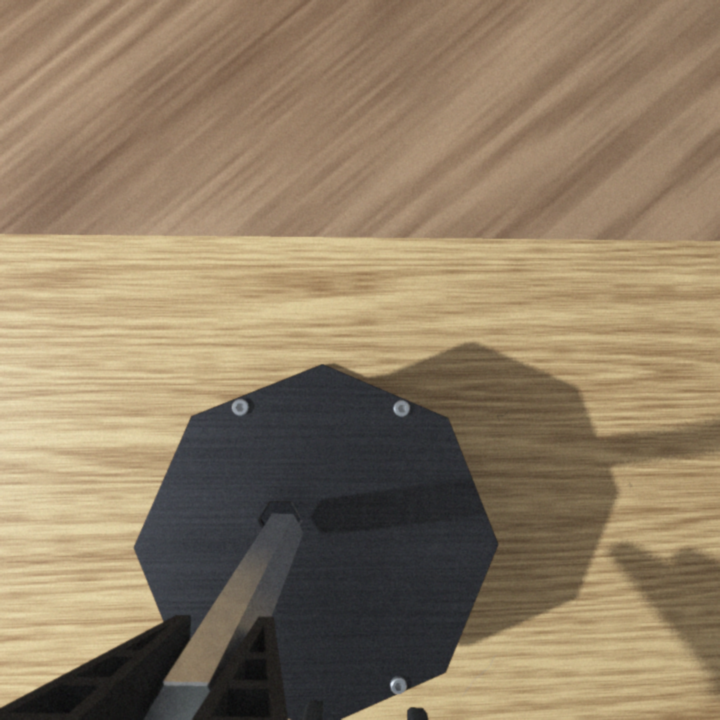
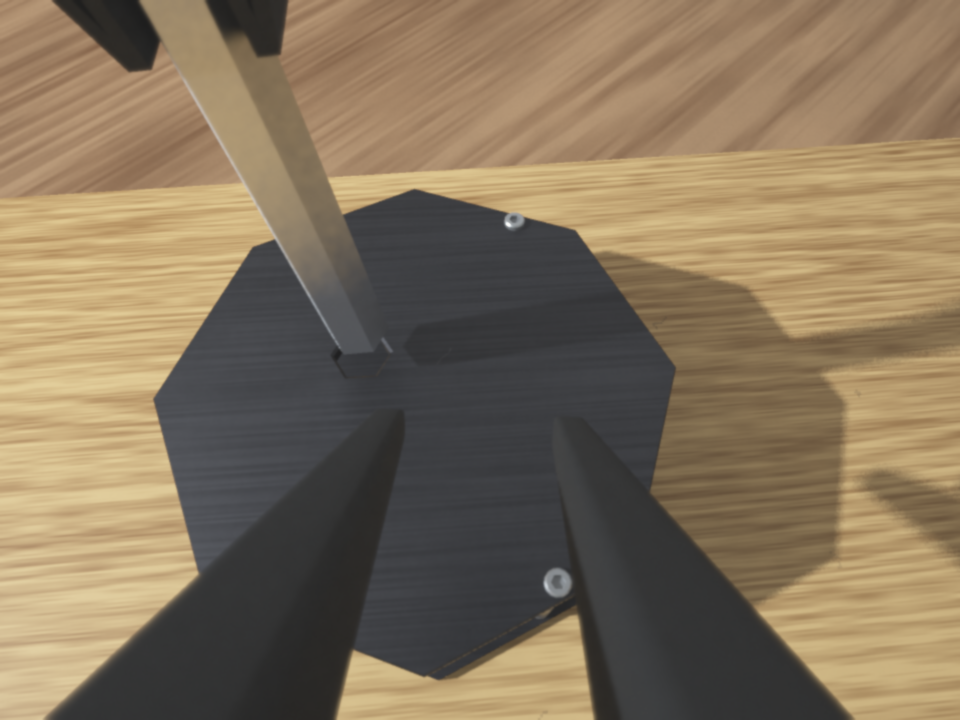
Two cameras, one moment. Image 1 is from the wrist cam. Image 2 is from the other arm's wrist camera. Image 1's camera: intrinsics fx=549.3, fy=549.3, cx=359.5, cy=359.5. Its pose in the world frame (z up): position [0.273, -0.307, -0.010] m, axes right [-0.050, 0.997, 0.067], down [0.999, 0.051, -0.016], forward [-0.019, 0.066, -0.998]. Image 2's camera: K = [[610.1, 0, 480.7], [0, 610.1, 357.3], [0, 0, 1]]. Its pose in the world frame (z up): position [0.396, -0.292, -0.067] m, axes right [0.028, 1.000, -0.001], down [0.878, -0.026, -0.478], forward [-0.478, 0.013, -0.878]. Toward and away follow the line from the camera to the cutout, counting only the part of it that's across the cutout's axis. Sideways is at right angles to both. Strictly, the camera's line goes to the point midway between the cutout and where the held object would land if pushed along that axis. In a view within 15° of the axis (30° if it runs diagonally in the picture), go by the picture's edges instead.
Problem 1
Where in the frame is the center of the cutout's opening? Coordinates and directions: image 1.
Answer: [280, 520]
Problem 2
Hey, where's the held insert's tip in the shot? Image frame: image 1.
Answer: [282, 531]
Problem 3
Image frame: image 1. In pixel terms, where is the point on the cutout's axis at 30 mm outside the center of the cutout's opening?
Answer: [271, 550]
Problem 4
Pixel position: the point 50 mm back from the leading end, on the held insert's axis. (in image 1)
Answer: [248, 598]
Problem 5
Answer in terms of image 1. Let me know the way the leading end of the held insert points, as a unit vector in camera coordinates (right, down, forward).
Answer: [0.01, 0.02, 1.00]
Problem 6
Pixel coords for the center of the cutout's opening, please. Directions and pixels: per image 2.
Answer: [361, 353]
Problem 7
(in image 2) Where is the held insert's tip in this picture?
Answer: [359, 331]
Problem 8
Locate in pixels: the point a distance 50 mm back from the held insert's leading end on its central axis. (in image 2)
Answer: [276, 163]
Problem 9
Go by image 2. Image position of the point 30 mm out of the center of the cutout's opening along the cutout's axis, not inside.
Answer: [335, 279]
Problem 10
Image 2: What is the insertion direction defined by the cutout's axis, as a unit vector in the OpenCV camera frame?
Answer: [0.00, 0.48, 0.88]
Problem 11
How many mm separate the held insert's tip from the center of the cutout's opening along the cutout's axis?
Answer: 11 mm
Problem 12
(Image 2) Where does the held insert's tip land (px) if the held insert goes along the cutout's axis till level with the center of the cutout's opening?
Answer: [367, 354]
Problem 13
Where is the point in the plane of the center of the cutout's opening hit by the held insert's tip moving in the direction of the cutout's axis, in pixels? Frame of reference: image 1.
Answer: [284, 522]
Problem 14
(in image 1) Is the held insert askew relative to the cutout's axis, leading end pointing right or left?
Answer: right
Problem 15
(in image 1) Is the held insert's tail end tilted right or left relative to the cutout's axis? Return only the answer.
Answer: left
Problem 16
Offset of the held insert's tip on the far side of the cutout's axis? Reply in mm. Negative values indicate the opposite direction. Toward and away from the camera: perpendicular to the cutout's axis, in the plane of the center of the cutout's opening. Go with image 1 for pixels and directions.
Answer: 0
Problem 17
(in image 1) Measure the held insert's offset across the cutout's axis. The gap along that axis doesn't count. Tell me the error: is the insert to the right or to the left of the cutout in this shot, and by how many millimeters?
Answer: To the right, 2 millimeters
